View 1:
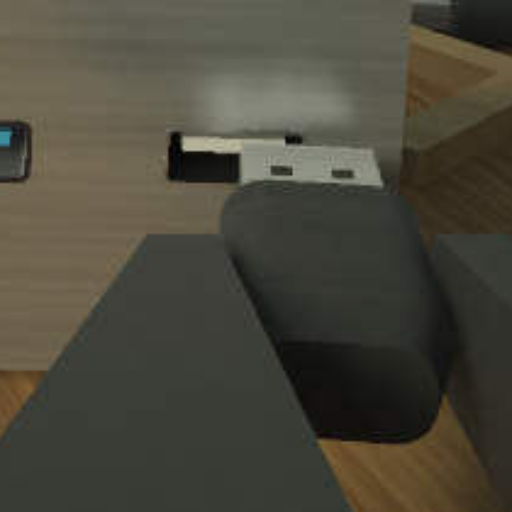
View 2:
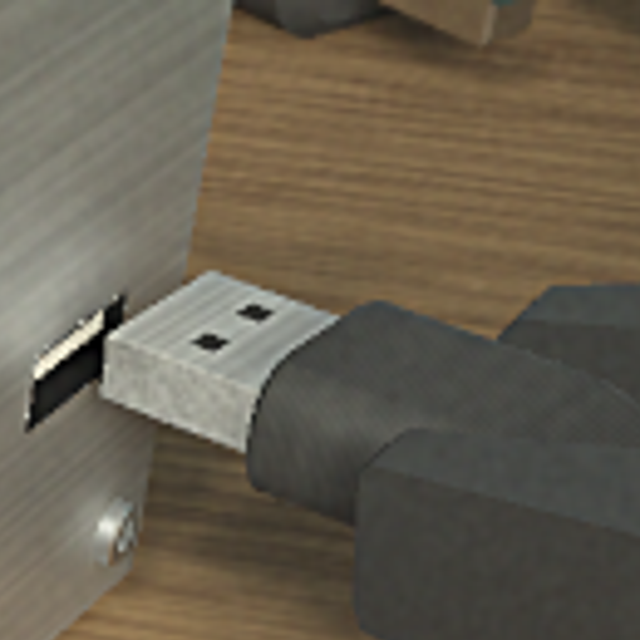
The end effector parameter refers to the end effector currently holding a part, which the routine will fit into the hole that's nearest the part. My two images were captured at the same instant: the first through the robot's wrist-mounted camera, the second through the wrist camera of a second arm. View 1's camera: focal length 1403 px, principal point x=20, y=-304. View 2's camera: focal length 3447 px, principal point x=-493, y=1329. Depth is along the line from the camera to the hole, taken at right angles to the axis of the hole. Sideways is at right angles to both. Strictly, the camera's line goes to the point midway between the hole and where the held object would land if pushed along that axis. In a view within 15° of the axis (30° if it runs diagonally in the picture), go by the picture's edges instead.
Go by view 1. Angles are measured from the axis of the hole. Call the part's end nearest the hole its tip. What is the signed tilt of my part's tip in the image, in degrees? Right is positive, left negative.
6°
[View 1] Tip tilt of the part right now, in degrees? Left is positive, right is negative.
-6°
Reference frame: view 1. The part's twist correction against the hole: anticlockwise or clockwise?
The twist correction is clockwise.
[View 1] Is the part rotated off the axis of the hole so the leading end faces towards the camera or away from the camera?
Away
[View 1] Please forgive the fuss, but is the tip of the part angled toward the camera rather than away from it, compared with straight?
No
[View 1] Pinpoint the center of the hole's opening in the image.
x=234, y=158
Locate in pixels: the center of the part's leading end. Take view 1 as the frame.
x=306, y=167
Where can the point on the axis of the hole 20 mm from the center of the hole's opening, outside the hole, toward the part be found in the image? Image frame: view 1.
x=272, y=274
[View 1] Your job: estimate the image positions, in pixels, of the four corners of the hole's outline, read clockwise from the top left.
x=169, y=131, x=302, y=135, x=299, y=185, x=167, y=181
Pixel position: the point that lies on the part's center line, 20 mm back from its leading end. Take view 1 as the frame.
x=326, y=282
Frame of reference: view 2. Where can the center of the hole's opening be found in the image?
x=76, y=362
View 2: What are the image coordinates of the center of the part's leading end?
x=153, y=332
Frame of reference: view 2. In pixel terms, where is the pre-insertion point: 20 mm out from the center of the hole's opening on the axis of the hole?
x=363, y=456
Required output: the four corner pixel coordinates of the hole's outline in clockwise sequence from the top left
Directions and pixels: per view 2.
x=36, y=362, x=126, y=291, x=114, y=362, x=25, y=435
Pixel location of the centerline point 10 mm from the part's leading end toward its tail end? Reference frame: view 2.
x=285, y=381
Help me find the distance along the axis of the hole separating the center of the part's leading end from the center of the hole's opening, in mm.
2
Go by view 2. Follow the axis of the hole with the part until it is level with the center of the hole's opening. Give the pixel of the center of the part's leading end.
x=121, y=321
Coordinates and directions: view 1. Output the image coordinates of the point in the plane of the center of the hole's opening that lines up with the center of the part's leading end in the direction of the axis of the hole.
x=301, y=156
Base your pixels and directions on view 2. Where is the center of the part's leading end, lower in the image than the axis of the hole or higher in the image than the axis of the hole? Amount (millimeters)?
3 mm higher
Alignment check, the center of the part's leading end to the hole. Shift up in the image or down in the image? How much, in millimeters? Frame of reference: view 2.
3 mm down
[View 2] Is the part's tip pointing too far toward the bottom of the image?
No
